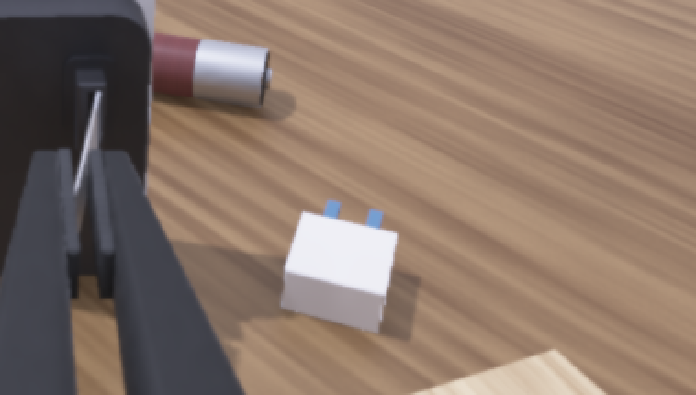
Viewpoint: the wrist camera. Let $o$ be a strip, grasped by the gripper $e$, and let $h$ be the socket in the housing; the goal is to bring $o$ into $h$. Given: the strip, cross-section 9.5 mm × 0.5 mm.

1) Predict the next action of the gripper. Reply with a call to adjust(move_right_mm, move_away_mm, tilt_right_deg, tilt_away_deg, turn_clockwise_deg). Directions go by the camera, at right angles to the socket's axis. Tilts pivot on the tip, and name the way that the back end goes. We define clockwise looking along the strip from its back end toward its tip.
adjust(-1.5, 1.7, 14, -9, 2)
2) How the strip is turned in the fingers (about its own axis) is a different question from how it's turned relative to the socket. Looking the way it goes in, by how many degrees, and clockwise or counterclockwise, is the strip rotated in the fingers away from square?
It's rotated 4° counterclockwise away from square.
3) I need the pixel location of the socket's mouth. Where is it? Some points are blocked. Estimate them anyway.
(91, 119)
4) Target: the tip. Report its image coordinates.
(99, 113)
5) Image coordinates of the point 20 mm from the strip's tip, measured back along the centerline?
(79, 203)
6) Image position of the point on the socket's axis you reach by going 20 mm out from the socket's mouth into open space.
(101, 191)
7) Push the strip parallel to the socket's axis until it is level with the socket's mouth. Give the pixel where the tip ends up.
(99, 110)
